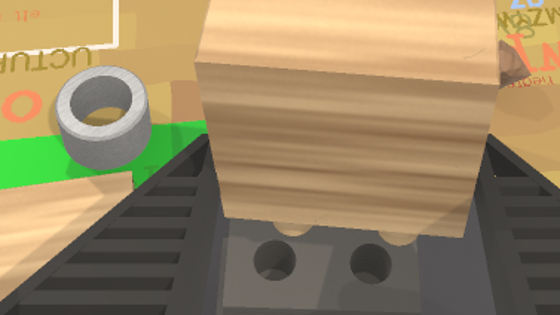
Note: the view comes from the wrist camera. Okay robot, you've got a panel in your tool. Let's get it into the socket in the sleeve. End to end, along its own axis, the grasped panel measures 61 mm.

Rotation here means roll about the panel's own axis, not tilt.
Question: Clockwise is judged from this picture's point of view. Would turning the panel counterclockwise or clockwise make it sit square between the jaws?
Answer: Counterclockwise

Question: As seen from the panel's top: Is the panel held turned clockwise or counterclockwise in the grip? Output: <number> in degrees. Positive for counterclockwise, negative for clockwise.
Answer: -5.4

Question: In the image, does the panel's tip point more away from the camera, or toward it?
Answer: Away

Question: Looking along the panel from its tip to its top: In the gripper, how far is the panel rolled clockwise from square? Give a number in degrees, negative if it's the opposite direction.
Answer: -5.4
